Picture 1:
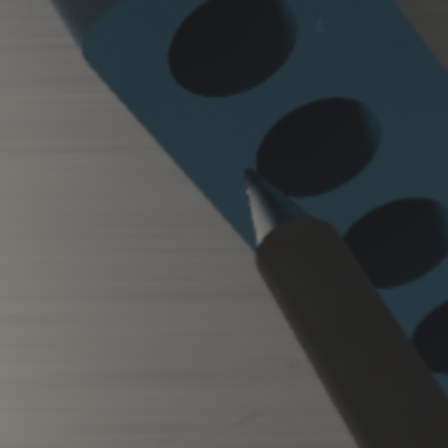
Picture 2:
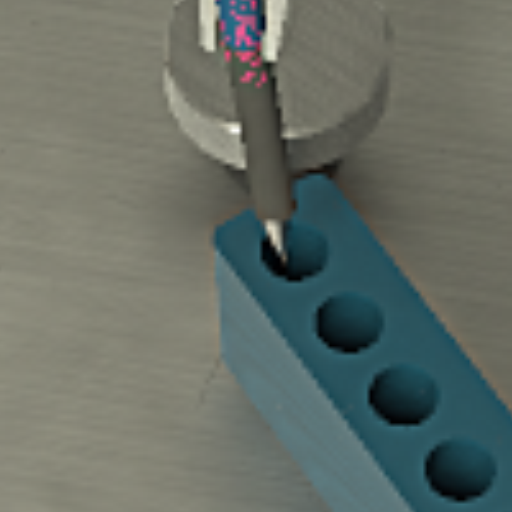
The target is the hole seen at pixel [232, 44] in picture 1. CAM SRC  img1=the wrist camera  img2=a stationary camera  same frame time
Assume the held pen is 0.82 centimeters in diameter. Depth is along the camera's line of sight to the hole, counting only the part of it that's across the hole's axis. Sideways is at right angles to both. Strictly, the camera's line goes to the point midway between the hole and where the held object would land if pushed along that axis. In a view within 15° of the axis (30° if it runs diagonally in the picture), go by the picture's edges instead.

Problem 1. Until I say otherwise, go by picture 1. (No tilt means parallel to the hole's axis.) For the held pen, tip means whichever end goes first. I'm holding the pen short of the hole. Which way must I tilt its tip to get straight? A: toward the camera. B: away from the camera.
A
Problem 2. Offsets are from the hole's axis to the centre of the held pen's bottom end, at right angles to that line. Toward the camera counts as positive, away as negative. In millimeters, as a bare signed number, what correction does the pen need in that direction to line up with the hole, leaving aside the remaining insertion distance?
7
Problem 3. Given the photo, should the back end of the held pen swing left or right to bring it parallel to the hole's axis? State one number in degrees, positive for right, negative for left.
1.4
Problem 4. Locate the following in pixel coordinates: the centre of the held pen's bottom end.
(248, 170)
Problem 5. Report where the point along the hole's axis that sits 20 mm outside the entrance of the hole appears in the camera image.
(307, 143)
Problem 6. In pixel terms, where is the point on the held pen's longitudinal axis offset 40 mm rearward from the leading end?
(382, 390)
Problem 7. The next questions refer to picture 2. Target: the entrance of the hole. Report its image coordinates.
(295, 251)
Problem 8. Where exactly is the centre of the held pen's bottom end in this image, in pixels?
(284, 260)
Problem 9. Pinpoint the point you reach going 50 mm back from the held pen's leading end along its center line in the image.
(255, 93)
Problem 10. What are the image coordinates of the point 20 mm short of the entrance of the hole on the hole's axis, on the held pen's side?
(293, 196)
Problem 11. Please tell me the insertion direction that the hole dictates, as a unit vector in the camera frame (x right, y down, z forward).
[0.03, 0.42, 0.91]
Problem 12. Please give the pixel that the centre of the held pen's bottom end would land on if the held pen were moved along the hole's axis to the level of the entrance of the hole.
(285, 290)
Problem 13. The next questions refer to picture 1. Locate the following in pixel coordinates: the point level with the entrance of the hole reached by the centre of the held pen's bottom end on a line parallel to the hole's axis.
(210, 115)
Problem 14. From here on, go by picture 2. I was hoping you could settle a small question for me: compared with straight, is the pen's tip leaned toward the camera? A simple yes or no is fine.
Yes
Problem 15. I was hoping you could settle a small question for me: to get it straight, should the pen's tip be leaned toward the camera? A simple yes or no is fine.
No
